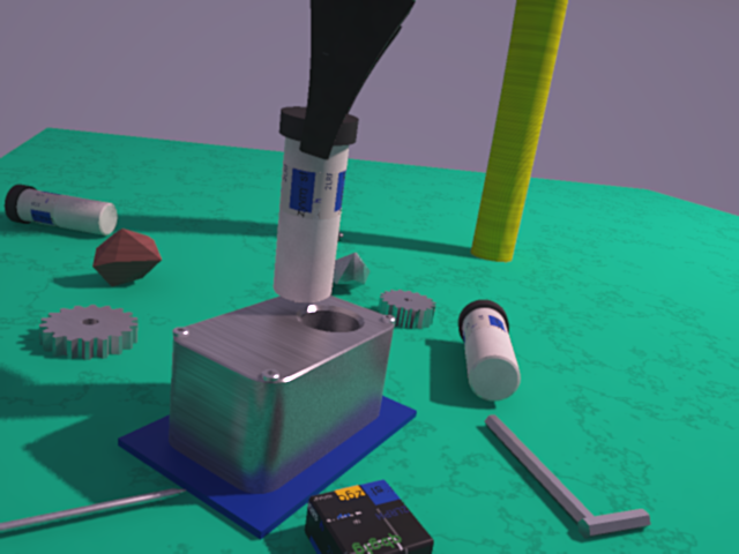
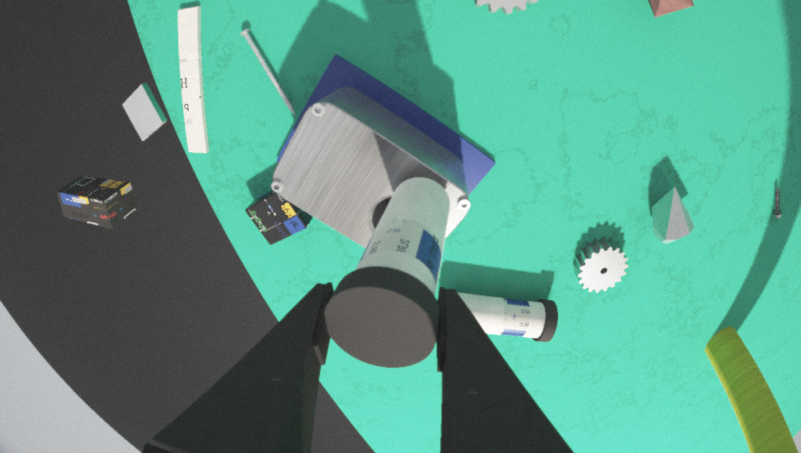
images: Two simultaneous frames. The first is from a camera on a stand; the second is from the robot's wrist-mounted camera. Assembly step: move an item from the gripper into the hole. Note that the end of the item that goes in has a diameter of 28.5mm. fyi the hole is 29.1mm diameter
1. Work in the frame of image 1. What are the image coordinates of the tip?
(302, 290)
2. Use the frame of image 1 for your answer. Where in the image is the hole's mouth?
(330, 318)
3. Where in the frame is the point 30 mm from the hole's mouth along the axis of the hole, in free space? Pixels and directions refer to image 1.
(338, 258)
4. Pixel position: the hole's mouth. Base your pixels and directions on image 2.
(398, 222)
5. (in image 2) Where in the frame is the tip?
(421, 203)
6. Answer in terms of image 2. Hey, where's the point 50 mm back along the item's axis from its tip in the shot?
(401, 262)
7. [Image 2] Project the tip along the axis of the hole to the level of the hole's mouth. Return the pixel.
(422, 196)
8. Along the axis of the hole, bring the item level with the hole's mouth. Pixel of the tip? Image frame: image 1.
(300, 305)
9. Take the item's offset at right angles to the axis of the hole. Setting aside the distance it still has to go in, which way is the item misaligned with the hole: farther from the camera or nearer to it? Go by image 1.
Farther
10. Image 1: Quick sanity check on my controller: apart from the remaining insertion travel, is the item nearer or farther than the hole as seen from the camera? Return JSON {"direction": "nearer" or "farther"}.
{"direction": "farther"}
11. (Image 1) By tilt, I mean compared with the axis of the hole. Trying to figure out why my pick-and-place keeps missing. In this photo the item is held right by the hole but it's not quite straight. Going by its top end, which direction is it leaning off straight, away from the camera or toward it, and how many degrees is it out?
Toward the camera, 5.6°
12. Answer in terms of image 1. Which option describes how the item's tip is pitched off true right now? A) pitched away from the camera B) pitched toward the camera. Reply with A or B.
A
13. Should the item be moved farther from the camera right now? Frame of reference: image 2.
Yes
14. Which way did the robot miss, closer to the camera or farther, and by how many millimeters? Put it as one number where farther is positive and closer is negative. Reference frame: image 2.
-17.0 mm
